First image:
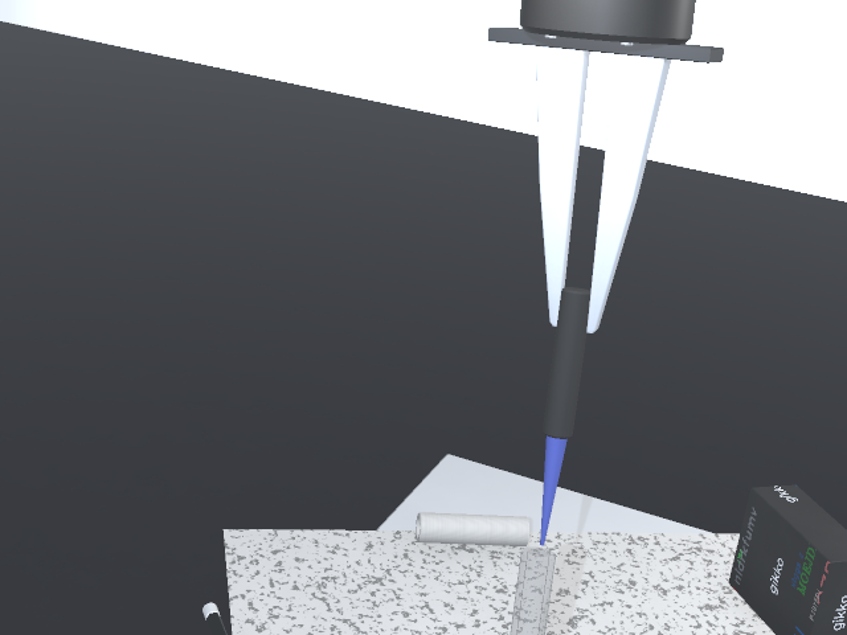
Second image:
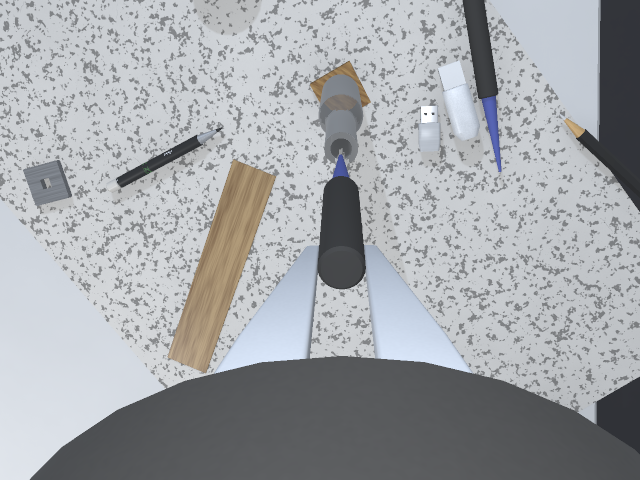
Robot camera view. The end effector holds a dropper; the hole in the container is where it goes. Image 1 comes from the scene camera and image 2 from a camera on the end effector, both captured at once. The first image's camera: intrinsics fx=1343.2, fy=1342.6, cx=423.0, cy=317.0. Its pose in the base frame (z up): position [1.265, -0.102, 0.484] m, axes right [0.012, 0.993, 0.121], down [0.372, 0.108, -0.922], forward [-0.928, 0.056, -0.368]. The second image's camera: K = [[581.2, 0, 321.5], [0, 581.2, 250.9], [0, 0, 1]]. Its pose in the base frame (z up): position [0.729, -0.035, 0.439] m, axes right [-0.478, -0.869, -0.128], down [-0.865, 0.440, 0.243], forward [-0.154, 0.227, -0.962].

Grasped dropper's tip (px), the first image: [542, 544]
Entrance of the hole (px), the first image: [538, 553]
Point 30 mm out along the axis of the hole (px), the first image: [547, 491]
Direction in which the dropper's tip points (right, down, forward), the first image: [-0.12, 0.98, 0.17]
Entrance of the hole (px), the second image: [341, 149]
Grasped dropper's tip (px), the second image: [340, 156]
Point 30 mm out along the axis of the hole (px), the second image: [341, 166]
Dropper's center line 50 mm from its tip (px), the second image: [341, 189]
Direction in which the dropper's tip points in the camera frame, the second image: [0.03, -0.42, 0.91]
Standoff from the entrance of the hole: 3.4 mm
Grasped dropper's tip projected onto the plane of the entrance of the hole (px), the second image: [340, 154]
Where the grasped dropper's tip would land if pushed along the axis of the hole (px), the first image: [541, 551]
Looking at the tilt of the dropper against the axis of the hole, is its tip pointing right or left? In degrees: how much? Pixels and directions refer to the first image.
0°
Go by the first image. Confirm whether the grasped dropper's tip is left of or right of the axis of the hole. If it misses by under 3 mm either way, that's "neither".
neither
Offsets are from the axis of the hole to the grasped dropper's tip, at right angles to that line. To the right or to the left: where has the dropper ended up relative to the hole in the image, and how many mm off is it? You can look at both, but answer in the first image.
To the right, 1.1 mm
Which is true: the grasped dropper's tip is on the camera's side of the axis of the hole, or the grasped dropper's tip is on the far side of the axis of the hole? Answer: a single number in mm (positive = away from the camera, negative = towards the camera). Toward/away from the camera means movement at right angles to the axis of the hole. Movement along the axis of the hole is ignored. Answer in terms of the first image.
2.4
